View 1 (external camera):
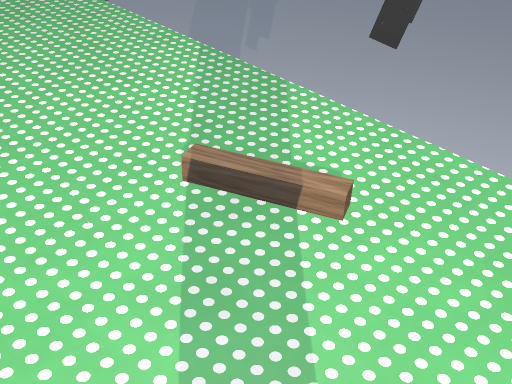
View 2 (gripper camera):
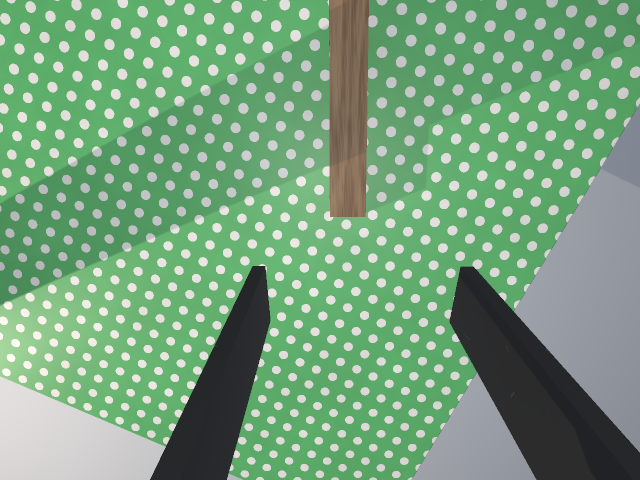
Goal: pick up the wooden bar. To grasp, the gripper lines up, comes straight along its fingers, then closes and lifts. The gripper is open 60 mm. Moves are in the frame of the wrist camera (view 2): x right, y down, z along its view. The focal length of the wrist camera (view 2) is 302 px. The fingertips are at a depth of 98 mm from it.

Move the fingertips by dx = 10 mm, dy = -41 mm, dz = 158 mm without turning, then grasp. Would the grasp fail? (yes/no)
no

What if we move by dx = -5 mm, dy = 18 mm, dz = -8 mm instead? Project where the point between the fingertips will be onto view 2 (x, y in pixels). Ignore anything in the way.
(347, 358)

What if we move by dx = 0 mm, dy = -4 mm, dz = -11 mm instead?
(365, 288)
